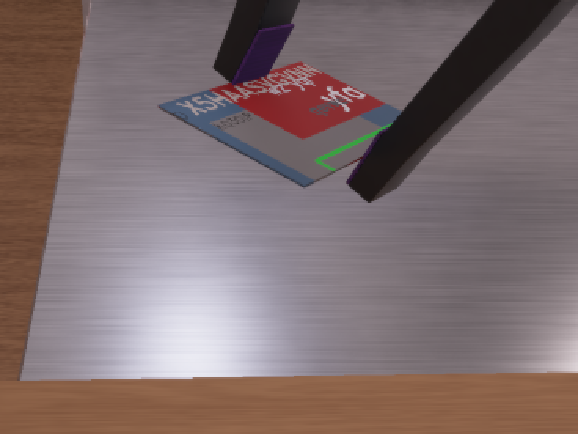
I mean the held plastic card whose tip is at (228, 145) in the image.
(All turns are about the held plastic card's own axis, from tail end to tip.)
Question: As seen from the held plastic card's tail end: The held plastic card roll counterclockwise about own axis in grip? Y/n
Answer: No

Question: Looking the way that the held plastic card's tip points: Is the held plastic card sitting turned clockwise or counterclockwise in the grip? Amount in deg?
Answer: Clockwise, 13 degrees

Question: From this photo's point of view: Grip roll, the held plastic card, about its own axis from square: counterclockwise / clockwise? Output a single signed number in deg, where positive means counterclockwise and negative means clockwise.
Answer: 13

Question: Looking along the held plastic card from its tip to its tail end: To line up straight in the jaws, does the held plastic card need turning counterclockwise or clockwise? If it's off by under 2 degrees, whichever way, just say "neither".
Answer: Clockwise
